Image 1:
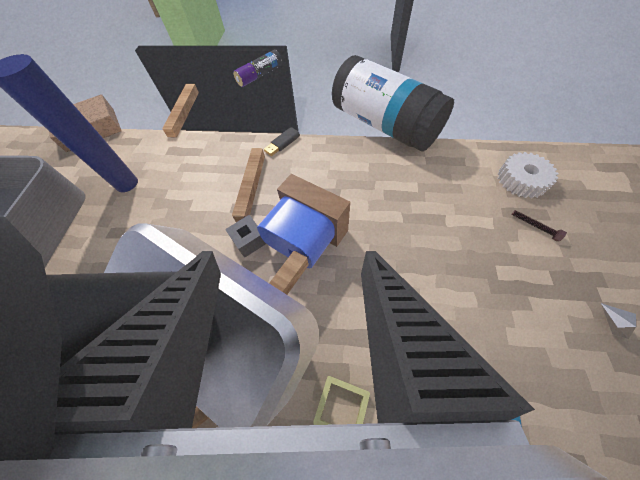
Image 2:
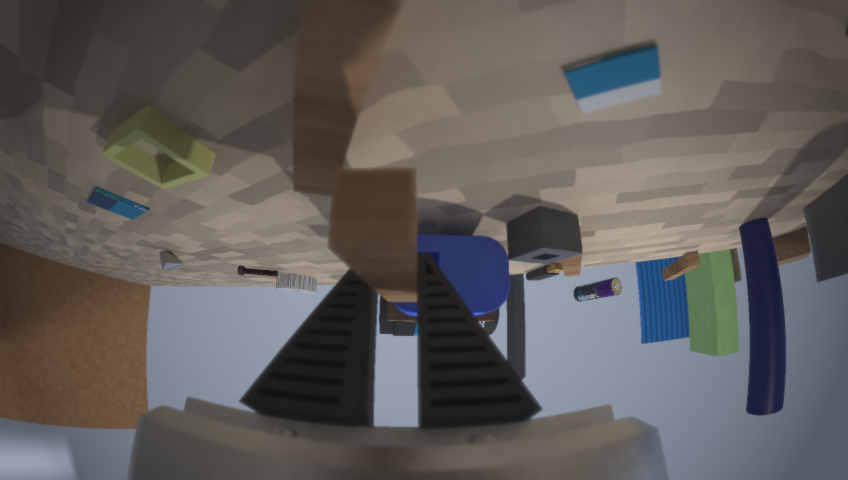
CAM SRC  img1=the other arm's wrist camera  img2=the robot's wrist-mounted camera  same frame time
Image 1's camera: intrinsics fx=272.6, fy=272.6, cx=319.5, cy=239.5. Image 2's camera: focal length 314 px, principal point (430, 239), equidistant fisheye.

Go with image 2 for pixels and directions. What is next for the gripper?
Move the grasped component 9.3 mm to the right and 9.6 mm toward the top of the picture. Then guide it straight in.

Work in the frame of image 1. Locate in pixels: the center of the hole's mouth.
(295, 255)

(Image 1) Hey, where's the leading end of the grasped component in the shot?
(302, 257)

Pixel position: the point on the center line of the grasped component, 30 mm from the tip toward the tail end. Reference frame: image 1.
(278, 288)

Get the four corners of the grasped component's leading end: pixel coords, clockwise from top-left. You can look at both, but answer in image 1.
(295, 250), (306, 257), (308, 263), (297, 256)

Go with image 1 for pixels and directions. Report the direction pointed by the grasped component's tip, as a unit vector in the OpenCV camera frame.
[0.54, -0.74, 0.39]

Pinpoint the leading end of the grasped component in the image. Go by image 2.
(403, 287)

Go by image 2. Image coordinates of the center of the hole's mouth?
(424, 266)

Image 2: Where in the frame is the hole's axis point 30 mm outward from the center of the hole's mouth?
(426, 249)

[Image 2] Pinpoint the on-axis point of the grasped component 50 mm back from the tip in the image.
(394, 264)

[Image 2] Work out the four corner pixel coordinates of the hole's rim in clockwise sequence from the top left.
(410, 251), (439, 252), (439, 280), (409, 280)

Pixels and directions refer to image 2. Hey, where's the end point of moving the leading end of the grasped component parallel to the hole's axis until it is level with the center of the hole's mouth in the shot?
(403, 287)

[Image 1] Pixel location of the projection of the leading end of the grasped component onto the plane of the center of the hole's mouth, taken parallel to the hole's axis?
(303, 255)
